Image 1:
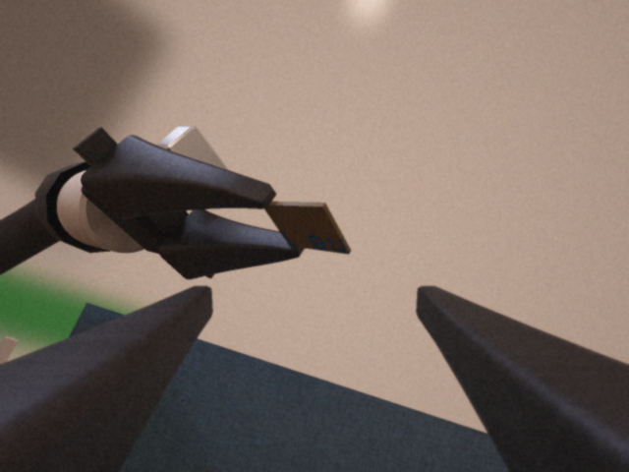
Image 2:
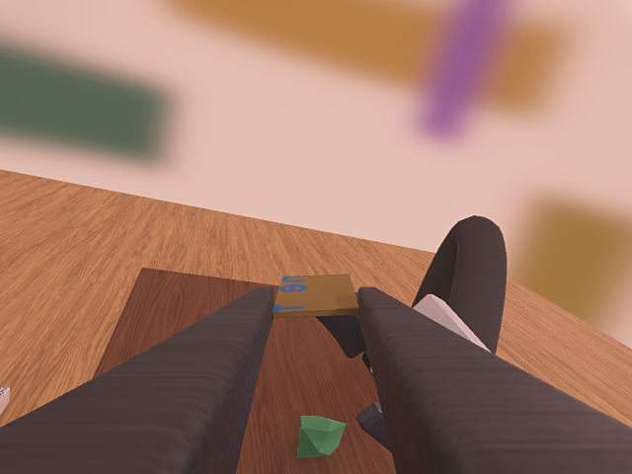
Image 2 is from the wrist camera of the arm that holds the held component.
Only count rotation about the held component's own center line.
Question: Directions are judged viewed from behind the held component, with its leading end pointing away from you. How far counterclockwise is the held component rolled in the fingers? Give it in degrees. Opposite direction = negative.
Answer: 3
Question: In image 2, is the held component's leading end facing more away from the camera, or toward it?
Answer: away
